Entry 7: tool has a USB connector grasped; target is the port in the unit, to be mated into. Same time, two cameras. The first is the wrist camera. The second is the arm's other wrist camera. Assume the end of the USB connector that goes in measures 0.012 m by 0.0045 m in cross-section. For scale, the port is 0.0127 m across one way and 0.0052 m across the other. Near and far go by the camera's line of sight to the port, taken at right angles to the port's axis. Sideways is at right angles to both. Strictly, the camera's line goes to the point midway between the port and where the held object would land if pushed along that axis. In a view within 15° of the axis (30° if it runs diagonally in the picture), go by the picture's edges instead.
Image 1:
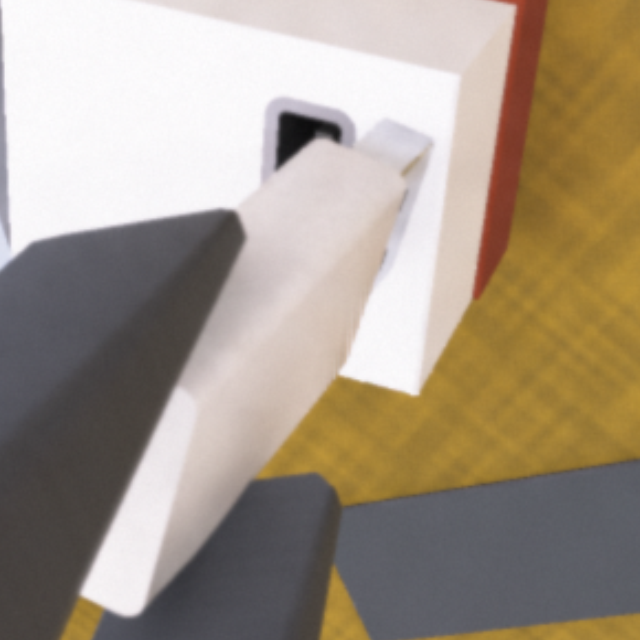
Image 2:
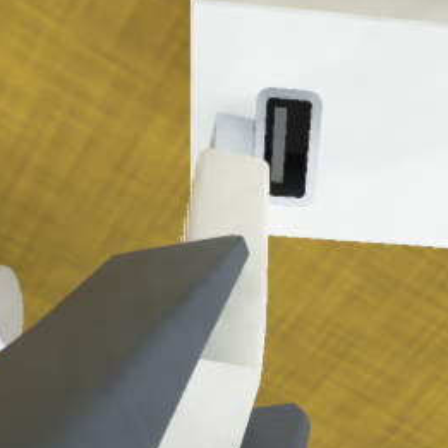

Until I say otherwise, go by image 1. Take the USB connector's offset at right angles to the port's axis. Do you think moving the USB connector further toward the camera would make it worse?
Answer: Yes

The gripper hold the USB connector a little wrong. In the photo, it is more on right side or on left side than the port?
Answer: Right side

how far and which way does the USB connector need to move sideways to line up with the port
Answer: 5.1 mm left

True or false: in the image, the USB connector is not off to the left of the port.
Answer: True

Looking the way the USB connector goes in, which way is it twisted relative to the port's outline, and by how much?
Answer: Clockwise, 10.2°

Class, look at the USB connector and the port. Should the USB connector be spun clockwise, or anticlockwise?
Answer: anticlockwise

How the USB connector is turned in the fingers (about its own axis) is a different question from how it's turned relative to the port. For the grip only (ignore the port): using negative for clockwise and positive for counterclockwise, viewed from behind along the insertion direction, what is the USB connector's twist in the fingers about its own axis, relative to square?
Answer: -30.1°

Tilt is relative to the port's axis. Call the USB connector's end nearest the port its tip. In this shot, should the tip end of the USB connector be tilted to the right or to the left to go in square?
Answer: It should be tilted to the left.

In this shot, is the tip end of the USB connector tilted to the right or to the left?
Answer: It's tilted to the right.

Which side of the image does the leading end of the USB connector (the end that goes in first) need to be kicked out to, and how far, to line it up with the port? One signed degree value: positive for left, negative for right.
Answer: 3.1°

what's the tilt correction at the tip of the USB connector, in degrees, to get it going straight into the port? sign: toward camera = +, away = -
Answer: +2.2°
